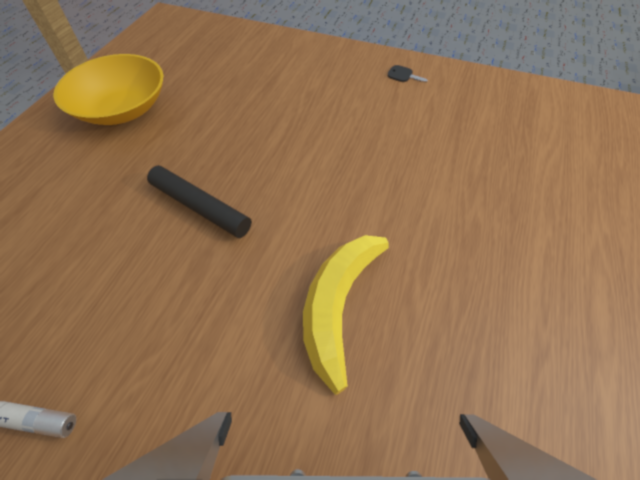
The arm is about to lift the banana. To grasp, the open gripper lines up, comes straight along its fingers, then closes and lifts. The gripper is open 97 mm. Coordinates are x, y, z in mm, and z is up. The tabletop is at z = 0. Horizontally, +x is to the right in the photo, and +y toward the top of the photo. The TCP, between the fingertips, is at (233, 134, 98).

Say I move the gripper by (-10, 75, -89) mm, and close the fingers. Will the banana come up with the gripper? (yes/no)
yes

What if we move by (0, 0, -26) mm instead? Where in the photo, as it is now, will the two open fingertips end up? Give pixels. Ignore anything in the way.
(242, 427) and (443, 428)

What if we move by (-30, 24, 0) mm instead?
(174, 360) and (384, 362)
